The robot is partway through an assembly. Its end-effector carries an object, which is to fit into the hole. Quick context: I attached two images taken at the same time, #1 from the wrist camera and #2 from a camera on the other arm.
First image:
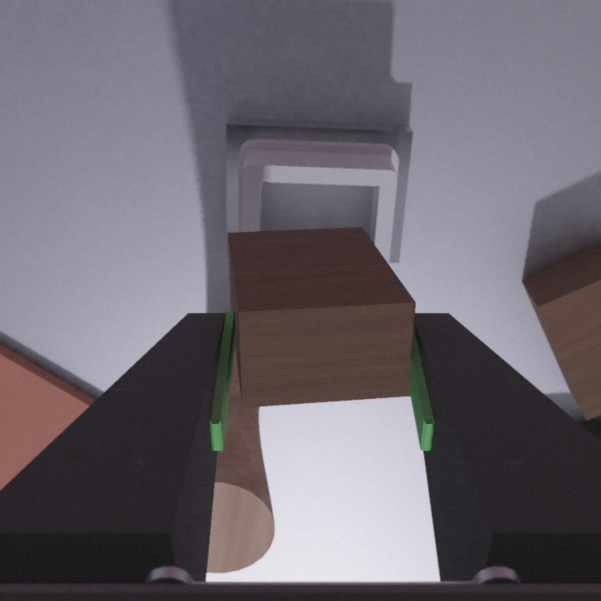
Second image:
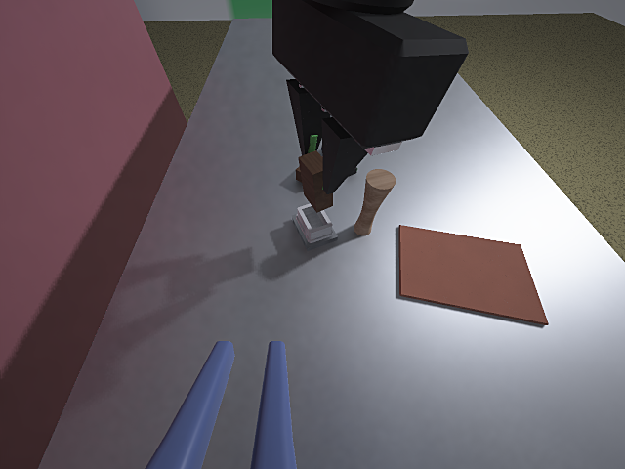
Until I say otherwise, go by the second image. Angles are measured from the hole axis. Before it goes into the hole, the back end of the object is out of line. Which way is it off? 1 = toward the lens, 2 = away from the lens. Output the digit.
2
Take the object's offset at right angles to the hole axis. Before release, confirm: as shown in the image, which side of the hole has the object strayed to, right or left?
Right
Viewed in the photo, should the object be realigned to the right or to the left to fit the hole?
Left
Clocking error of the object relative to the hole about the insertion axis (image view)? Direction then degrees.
CCW 2 deg
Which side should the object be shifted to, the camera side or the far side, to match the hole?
The far side, 5.2 mm.
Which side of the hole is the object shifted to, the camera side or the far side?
The camera side, 5.2 mm.
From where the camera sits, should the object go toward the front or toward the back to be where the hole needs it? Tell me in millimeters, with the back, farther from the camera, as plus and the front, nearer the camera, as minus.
+5.2 mm
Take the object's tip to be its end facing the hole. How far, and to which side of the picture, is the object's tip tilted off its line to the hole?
7° to the right
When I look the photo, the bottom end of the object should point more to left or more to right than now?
left
